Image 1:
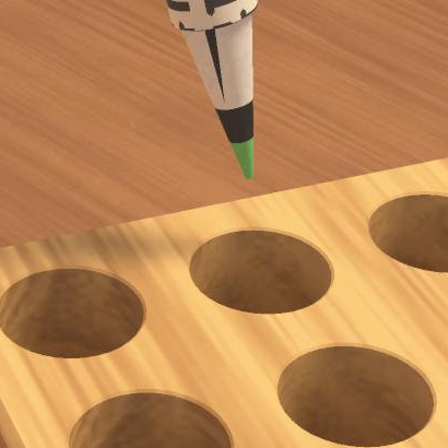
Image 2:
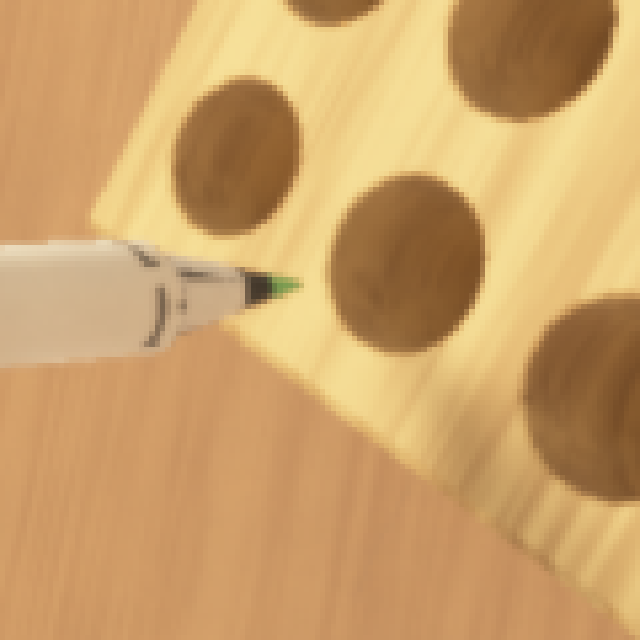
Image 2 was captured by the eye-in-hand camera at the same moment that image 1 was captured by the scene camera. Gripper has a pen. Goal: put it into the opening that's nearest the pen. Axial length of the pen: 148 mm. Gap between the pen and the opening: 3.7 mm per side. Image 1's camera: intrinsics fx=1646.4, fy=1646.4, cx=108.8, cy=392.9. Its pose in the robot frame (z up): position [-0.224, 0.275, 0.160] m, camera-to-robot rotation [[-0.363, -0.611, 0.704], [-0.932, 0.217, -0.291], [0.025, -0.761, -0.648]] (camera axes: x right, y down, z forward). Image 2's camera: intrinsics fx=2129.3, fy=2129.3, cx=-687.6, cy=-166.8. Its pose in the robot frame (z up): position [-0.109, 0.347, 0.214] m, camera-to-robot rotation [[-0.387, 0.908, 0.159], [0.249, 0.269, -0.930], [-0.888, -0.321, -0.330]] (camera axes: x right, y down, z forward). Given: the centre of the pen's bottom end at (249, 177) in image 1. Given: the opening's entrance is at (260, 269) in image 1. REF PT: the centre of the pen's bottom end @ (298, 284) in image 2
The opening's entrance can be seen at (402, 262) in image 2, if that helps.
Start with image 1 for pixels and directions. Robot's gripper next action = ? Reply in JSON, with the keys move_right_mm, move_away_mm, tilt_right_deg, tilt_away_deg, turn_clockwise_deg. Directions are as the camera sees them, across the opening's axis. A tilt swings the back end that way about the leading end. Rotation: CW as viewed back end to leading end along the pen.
{"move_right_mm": 2.4, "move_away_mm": -4.7, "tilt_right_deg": 16, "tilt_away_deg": -7, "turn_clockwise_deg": 0}
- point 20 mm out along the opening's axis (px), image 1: (275, 127)
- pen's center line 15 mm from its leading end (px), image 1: (224, 61)
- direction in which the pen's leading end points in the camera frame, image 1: [0.23, 0.83, 0.51]
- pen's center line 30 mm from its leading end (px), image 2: (65, 301)
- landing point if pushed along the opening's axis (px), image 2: (376, 310)
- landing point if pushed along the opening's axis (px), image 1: (243, 245)
